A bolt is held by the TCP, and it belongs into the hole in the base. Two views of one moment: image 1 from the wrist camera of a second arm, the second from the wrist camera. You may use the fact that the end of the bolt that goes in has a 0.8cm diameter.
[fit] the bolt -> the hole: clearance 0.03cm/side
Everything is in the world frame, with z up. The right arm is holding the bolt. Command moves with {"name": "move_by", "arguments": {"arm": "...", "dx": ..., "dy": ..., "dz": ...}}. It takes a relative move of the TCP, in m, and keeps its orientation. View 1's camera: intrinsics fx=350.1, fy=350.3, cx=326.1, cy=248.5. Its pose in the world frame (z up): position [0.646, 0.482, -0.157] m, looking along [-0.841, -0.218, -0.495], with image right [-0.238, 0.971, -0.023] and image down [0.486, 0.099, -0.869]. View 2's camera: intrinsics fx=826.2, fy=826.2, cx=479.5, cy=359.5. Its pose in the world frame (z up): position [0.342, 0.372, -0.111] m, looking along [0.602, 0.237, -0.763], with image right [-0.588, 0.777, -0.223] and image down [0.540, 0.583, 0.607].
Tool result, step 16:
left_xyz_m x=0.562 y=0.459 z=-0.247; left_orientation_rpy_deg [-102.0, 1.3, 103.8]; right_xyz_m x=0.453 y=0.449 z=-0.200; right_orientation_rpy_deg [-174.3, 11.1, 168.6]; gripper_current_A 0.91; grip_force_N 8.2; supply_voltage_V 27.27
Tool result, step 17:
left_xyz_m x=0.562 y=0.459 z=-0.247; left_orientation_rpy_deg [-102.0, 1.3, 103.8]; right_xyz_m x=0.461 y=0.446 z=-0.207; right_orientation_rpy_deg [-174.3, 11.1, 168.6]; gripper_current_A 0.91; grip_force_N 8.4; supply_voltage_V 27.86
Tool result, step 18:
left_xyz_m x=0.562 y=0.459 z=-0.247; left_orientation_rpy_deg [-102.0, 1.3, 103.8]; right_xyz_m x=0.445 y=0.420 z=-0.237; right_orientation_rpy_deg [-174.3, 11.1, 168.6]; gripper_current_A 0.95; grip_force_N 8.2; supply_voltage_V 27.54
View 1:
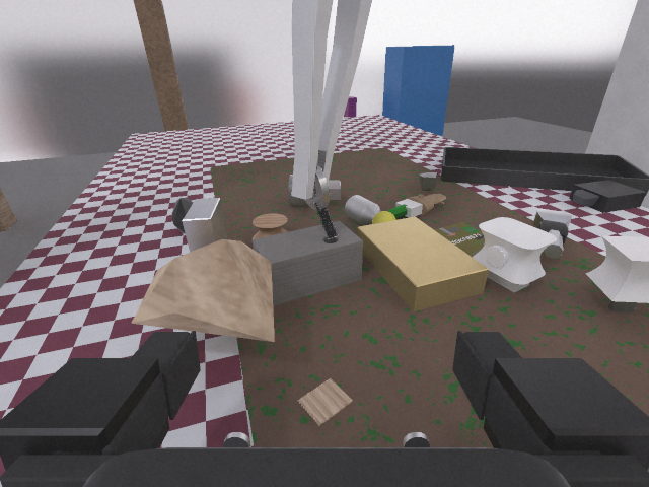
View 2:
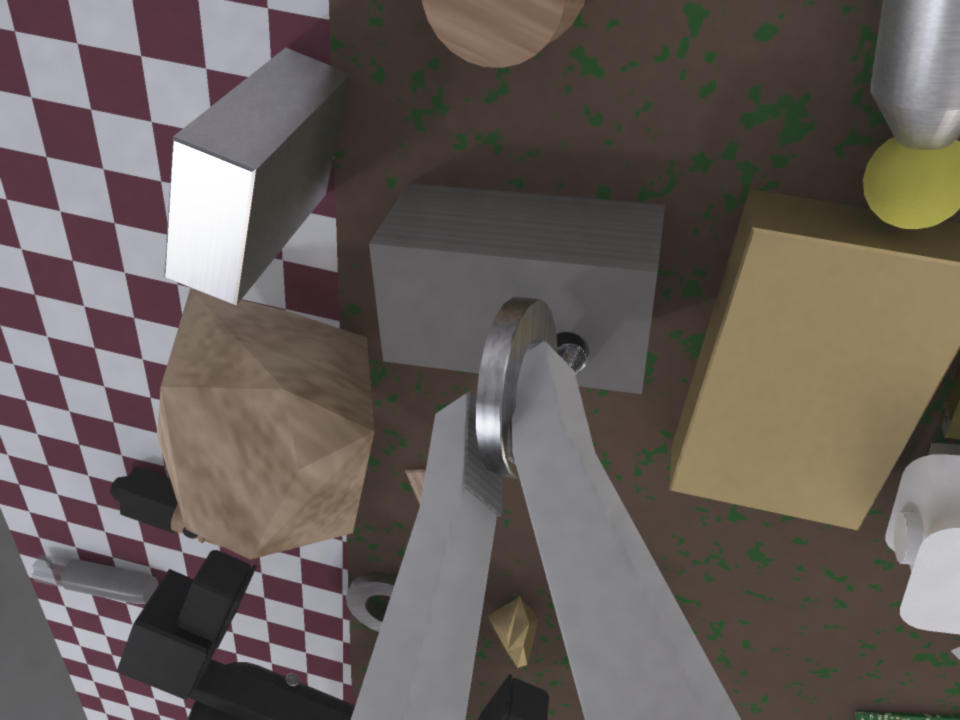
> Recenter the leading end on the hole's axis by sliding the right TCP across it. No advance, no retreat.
{"name": "move_by", "arguments": {"arm": "right", "dx": 0.000, "dy": -0.002, "dz": 0.000}}
